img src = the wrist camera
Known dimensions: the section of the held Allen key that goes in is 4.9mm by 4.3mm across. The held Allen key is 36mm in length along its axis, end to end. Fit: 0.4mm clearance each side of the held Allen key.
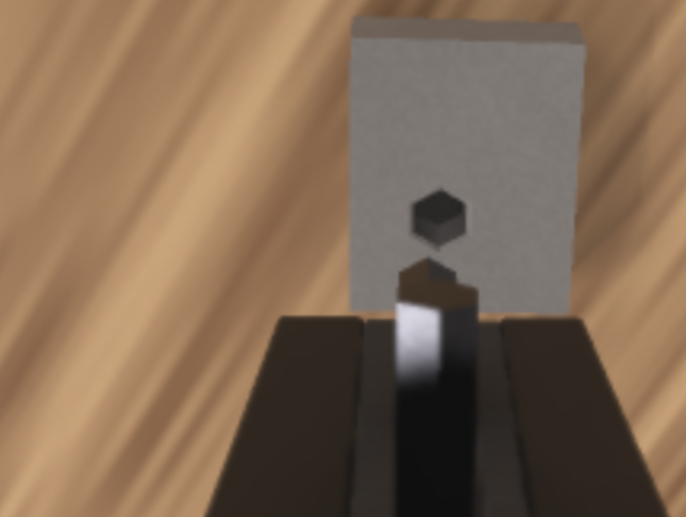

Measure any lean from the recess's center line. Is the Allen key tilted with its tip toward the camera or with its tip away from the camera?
It's tilted 4° with its tip away from the camera.
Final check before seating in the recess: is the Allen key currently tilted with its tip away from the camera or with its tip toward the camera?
It is tilted with its tip 4° away from the camera.
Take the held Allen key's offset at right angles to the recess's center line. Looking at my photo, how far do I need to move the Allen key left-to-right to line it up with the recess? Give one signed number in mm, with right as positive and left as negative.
+1.3 mm
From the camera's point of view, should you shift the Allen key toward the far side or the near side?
The far side
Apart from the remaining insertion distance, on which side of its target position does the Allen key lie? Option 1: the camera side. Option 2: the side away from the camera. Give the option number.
1
